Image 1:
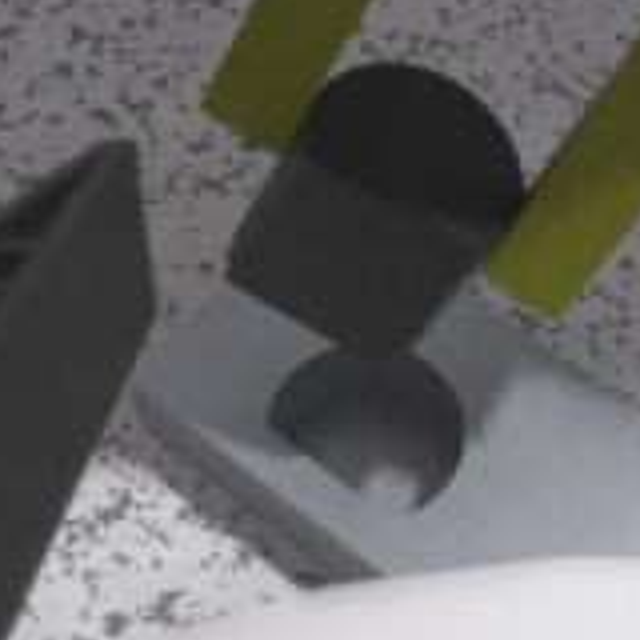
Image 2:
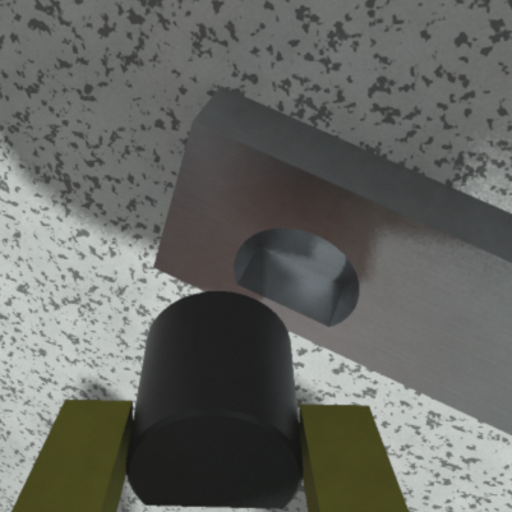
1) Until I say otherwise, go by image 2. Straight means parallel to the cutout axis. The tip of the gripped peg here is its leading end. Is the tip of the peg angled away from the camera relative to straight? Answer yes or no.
yes
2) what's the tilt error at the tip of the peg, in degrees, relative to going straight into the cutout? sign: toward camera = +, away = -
-13.1°
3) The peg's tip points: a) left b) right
a
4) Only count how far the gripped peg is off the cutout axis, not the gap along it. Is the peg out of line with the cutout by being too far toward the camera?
Yes
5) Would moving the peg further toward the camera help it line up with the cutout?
No
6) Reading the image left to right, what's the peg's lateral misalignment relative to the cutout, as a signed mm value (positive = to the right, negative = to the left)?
-9.3 mm
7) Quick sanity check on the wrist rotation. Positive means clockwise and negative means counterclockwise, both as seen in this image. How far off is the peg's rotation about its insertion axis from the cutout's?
-16.7°
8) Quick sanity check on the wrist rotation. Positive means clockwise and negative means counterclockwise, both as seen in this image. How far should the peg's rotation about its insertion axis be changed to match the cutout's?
16.7°
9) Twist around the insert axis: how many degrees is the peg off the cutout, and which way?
16.7°, counterclockwise
